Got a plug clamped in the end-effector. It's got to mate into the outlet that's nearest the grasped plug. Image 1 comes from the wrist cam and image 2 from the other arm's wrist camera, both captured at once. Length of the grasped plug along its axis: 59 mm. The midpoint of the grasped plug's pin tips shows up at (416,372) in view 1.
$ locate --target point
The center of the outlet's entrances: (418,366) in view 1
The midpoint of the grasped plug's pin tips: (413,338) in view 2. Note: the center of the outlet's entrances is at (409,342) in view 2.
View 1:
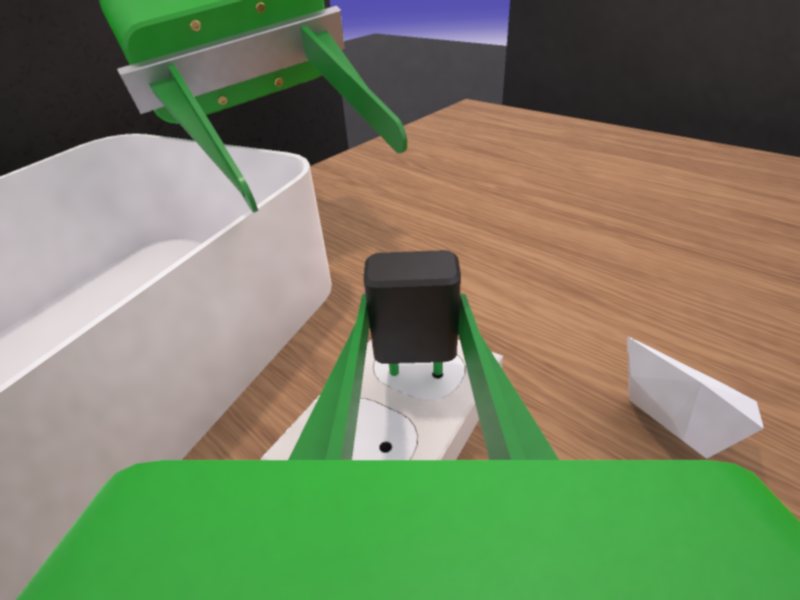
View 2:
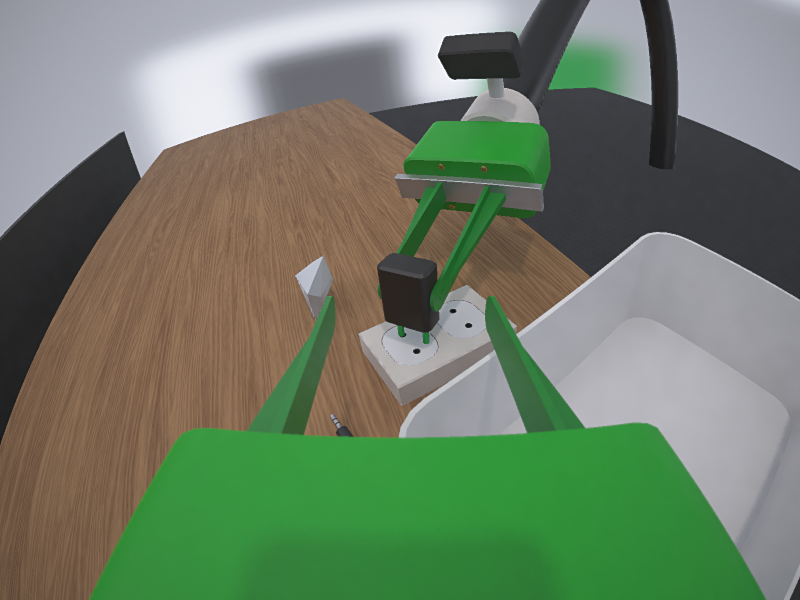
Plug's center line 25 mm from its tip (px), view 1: (414,332)
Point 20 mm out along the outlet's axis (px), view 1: (417,333)
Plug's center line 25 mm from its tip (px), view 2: (410,309)
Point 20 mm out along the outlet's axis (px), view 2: (406,320)
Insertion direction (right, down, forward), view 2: [0.12, 0.77, 0.62]
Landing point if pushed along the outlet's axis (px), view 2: (413,339)
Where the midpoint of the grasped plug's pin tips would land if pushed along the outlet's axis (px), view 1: (416,373)
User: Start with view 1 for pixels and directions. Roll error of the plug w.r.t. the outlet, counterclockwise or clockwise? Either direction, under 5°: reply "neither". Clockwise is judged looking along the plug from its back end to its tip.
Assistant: Counterclockwise
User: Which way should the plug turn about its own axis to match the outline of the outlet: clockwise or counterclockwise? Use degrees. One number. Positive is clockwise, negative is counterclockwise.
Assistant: 31
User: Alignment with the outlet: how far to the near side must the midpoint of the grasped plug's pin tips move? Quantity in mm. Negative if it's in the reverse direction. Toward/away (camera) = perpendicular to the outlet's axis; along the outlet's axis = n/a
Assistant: -3.9
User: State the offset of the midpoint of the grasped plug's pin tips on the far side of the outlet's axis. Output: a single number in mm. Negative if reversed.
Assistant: -3.9
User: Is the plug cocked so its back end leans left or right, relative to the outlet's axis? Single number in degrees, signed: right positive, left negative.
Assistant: 0
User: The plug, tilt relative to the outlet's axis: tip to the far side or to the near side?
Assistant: Far side
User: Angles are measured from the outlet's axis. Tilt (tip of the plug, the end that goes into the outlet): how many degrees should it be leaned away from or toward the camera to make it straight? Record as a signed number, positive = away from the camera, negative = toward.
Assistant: -3°
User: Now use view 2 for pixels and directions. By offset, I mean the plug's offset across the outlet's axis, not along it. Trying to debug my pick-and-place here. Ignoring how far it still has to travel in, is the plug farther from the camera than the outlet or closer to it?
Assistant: Farther
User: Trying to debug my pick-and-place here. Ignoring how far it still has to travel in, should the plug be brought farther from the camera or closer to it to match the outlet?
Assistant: Closer
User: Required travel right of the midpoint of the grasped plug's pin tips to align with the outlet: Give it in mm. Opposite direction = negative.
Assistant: -3.2
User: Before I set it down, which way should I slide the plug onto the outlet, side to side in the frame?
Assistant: Left
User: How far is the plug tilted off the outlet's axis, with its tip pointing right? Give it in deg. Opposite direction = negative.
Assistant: -1
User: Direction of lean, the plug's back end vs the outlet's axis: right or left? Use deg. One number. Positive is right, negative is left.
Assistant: 1
